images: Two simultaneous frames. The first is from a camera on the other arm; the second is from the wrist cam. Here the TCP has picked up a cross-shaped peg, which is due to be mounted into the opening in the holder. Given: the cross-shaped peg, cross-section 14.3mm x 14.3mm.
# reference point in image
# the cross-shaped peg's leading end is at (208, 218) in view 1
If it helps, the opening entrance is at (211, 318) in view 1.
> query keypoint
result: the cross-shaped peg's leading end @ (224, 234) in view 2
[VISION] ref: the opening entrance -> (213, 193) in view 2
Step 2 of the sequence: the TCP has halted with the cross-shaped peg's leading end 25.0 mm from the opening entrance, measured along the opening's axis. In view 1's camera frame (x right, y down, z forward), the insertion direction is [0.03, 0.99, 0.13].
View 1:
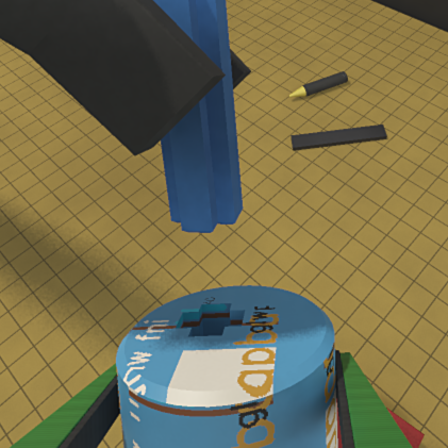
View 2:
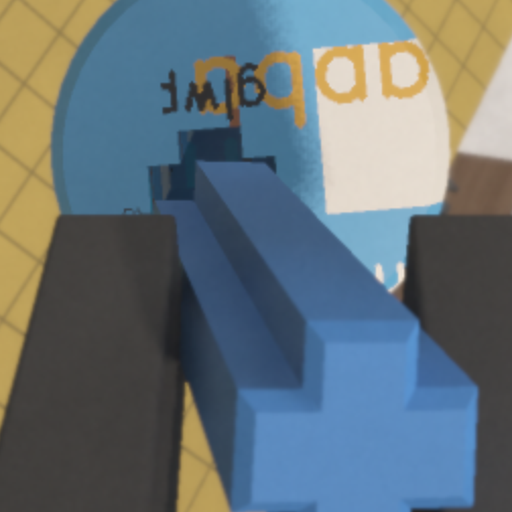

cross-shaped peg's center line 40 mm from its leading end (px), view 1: (188, 37)
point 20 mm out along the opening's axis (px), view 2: (201, 236)
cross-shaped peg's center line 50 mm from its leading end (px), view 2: (346, 431)
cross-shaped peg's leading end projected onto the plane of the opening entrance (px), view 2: (235, 180)
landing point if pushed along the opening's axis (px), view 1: (214, 324)
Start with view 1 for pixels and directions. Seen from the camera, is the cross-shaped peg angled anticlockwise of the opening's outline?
No
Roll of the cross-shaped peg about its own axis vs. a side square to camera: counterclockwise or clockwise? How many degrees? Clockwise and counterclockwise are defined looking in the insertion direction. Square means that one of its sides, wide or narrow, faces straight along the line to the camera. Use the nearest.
clockwise, 20°
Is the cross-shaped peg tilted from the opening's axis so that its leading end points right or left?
right
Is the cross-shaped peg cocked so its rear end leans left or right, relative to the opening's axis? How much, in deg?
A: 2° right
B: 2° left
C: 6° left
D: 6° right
B
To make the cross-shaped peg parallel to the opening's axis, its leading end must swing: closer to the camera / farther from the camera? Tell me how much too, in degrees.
closer, 11°
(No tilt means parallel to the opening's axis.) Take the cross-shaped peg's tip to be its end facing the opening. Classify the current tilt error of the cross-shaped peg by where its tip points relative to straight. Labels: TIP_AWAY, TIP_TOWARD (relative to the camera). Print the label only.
TIP_AWAY
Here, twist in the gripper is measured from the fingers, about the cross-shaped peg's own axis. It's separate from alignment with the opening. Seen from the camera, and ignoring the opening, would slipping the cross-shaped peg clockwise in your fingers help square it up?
No
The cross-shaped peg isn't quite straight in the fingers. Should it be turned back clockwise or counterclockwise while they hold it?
It should be turned back counterclockwise, 3 degrees.
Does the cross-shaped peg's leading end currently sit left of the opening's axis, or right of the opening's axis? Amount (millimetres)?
right, 1 mm
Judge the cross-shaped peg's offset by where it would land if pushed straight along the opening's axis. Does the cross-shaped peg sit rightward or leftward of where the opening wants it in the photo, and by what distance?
Rightward, 1 mm
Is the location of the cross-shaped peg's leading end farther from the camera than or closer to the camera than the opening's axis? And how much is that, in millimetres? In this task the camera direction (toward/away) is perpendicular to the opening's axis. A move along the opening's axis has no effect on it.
closer, 3 mm
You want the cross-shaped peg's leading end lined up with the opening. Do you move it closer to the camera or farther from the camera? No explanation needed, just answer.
farther
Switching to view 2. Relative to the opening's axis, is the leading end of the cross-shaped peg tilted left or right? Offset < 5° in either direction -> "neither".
left
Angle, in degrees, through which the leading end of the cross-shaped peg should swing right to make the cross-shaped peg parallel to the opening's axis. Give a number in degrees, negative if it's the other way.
11
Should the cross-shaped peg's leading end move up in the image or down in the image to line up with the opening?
down
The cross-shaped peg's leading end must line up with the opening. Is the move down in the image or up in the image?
down
